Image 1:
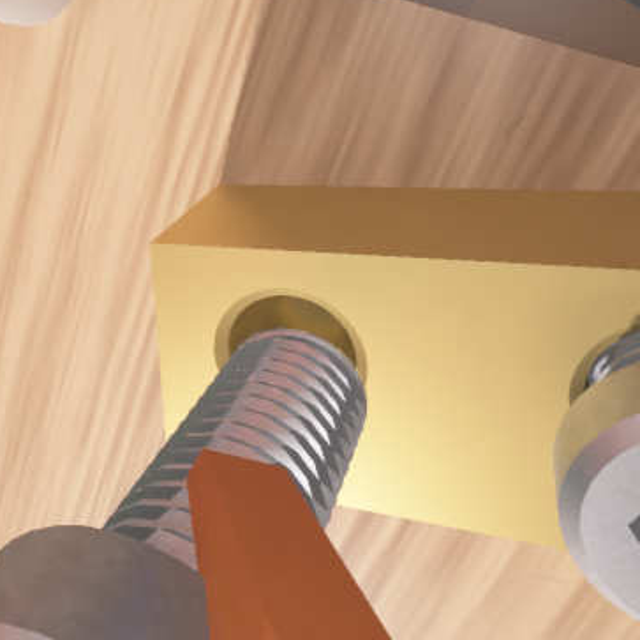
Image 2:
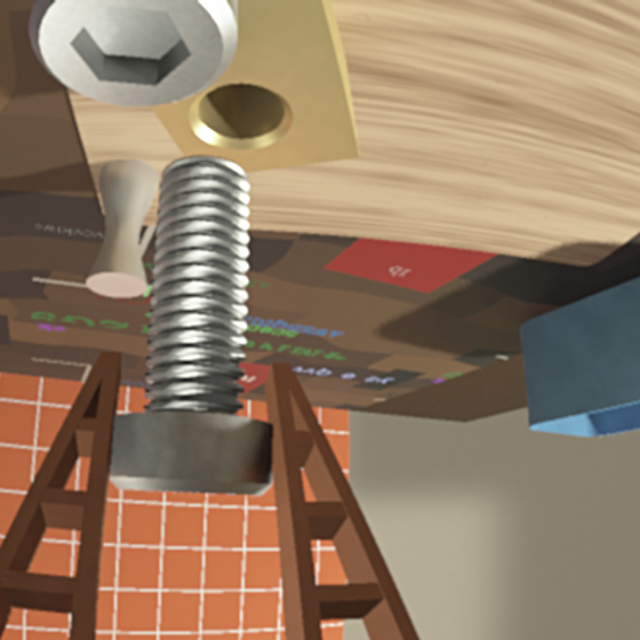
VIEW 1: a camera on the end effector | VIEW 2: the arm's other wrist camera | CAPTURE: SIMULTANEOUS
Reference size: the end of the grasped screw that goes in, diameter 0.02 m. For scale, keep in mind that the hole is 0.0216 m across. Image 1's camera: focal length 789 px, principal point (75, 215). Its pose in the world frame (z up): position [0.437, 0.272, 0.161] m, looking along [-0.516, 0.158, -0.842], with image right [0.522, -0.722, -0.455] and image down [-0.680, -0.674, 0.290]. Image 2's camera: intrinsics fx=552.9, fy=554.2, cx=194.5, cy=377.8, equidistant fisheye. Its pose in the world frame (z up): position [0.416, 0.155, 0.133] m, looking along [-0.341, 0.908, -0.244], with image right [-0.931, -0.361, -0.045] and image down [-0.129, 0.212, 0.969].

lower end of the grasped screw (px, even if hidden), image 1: (296, 391)
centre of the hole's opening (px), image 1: (287, 359)
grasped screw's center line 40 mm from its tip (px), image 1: (191, 580)
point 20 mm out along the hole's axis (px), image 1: (256, 420)
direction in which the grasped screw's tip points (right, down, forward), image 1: [0.49, -0.27, 0.83]
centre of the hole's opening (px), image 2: (241, 118)
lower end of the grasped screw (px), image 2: (204, 177)
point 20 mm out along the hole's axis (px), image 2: (240, 183)
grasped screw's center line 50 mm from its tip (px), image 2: (193, 403)
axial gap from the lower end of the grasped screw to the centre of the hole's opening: 0.021 m
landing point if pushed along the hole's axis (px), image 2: (207, 107)
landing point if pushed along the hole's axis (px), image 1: (324, 328)
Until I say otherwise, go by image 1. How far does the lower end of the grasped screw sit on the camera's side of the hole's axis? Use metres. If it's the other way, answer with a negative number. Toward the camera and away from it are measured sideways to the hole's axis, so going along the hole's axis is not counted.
+0.008
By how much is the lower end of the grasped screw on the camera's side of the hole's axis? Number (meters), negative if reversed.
+0.008
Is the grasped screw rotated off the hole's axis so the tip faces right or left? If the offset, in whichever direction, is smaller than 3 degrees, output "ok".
ok
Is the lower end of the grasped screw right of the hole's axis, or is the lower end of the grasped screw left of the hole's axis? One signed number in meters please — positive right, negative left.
+0.003
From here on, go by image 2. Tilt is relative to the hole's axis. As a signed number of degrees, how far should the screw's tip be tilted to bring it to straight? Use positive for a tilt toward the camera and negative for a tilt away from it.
-2.1°
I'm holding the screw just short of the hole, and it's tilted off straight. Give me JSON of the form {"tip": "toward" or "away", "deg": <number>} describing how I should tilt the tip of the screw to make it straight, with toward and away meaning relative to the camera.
{"tip": "away", "deg": 2.1}
